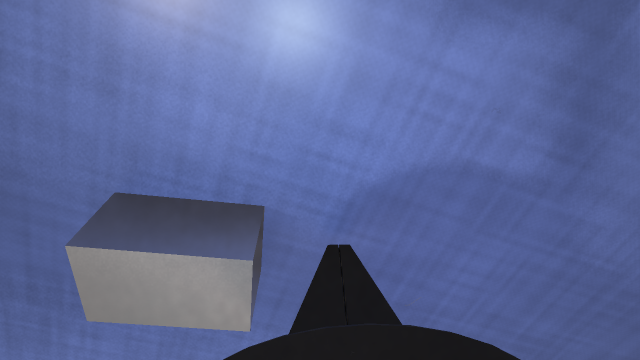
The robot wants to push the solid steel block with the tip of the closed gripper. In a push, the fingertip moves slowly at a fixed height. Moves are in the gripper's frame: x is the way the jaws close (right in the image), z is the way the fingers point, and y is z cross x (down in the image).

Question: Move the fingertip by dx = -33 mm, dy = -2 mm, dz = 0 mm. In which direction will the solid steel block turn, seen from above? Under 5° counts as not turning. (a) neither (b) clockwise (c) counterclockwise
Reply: a

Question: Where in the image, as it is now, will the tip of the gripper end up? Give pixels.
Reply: (249, 247)

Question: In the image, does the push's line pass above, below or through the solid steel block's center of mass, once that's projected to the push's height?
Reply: Through it

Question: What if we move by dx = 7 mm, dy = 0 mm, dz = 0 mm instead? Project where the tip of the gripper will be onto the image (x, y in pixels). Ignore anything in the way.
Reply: (355, 249)

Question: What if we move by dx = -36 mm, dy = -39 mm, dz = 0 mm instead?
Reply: (230, 158)

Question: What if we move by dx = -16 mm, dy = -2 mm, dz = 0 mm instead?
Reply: (295, 246)
